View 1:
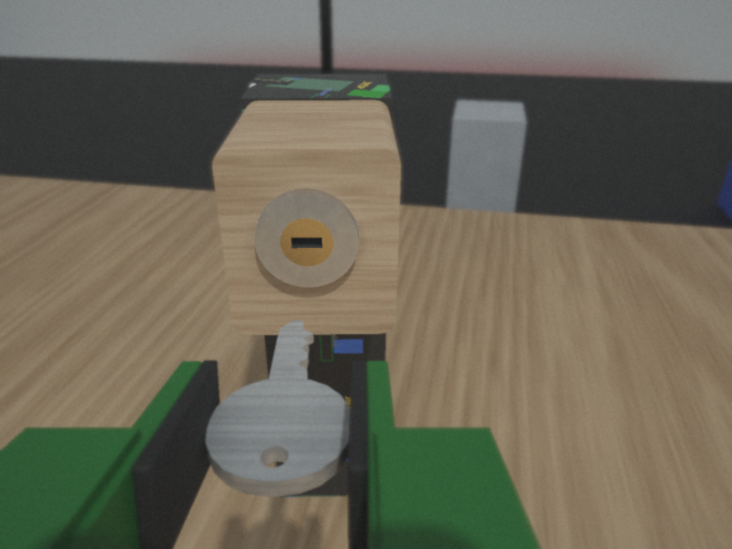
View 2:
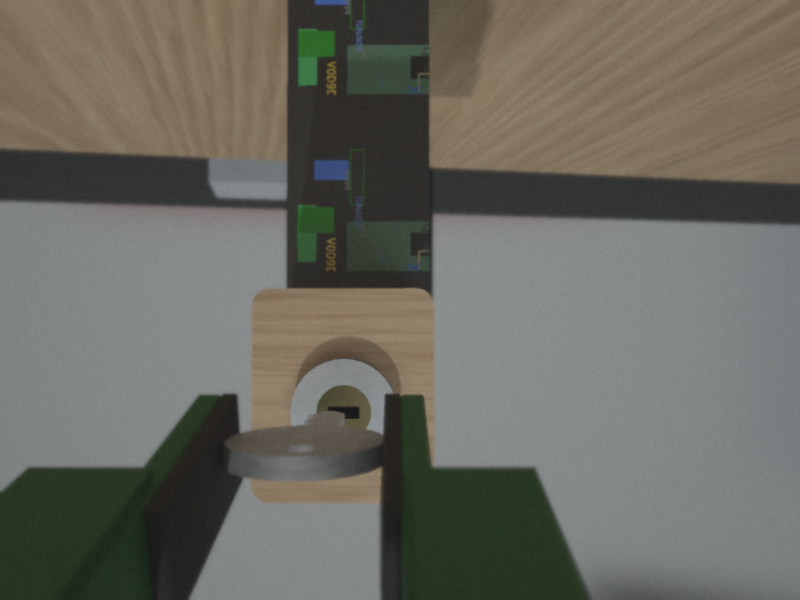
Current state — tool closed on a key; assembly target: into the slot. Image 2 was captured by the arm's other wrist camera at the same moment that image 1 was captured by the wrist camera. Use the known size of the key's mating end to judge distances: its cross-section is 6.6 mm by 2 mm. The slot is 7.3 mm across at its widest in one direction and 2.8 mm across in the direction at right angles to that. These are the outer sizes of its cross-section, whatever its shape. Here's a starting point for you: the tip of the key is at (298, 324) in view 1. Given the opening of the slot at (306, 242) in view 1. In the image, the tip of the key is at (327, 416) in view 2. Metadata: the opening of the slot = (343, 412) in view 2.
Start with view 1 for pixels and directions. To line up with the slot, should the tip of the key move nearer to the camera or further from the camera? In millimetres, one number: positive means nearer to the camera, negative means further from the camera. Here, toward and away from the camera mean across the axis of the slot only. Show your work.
Tip at (298, 324), slot at (306, 242)
Gap along the axis ≈ 28.8 mm
Pushed straight in, it lands at (307, 256)
Its miss has a component of 13.5 px further from the camera
Scale that way ≈ 3.77 px/mm
Offset = 13.5 / 3.77 = 3.6 mm
Answer: 3.6
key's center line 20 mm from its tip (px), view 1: (287, 392)
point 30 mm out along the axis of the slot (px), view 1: (296, 312)
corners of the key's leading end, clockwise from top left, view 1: (293, 320), (303, 320), (303, 328), (293, 328)
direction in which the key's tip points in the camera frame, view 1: [0.00, -0.49, 0.87]
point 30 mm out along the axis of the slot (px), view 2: (327, 437)
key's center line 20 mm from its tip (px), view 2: (314, 437)
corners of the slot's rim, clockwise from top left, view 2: (327, 406), (359, 406), (359, 418), (327, 418)
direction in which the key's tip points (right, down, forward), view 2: [0.00, 0.02, 1.00]
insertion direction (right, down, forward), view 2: [0.02, 0.02, 1.00]
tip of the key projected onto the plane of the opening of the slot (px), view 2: (343, 396)
